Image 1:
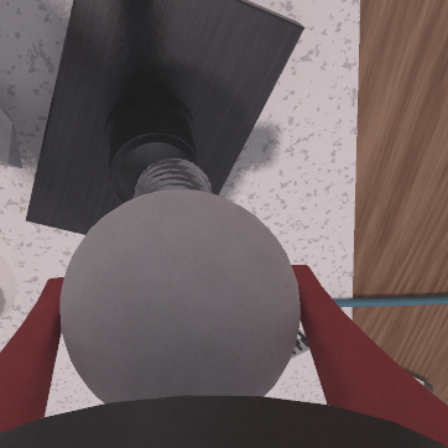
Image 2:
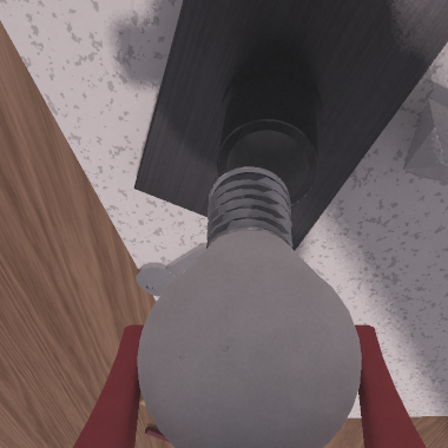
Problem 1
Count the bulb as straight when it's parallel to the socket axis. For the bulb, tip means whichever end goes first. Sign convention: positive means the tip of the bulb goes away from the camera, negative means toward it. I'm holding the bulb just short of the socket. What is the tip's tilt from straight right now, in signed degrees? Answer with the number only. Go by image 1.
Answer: 5
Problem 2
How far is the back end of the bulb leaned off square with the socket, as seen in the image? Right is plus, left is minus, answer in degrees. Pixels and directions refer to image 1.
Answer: -3°
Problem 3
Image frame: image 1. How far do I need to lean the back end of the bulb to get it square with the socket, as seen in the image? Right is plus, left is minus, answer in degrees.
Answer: 3°
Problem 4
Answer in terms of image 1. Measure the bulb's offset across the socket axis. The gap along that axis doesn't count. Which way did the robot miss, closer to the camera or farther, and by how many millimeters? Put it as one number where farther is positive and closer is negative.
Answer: -1 mm
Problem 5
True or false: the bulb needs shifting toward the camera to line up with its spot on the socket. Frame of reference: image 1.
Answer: False
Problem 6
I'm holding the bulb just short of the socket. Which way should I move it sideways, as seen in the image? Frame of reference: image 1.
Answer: Left.
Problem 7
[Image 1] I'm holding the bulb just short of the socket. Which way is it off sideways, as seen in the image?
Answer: Right.
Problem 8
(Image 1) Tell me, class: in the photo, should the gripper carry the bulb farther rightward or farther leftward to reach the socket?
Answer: It should carry it farther leftward.
